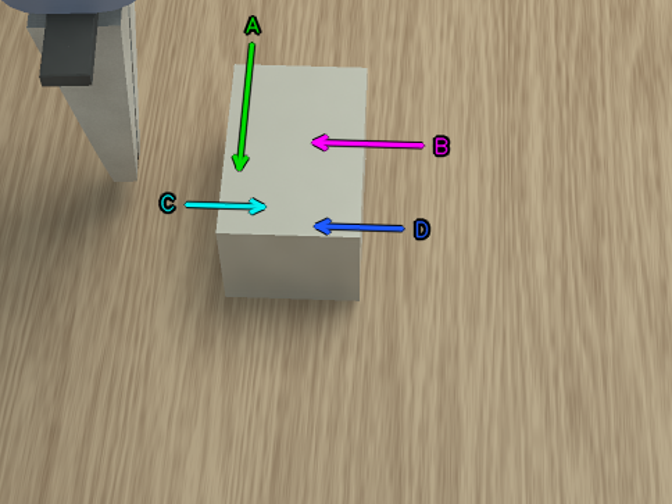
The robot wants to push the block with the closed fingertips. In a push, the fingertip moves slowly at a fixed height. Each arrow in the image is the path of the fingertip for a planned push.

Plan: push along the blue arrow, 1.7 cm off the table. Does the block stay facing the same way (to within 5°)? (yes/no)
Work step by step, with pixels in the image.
The push goes from [401, 228] to [317, 226].
In the image, it goes mostly left.
The center of mass is at [296, 181]. Projected to the push's height, it's at [297, 190].
The push's line passes below the center of mass.
Pushing left, below the center of mass, turns it clockwise.
Answer: no
